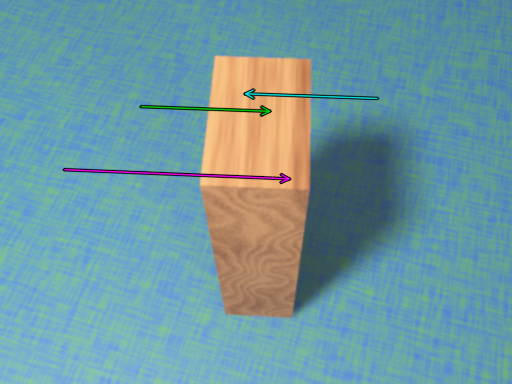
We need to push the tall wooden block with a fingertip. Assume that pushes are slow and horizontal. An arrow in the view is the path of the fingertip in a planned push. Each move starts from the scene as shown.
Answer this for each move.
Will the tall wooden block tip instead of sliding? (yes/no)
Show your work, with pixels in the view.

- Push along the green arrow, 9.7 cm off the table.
Center of mass: (260, 210)
Path: (141, 106) to (269, 111)
The push is 9.7 cm up, and the edge of the base is 1.6 cm past the center of mass.
Tipping takes table friction over about 0.2, and most tables have more.
Answer: yes

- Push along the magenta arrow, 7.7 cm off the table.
Center of mass: (260, 210)
Path: (64, 169) to (289, 178)
The push is 7.7 cm up, and the edge of the base is 1.4 cm past the center of mass.
Tipping takes table friction over about 0.2, and most tables have more.
Answer: yes
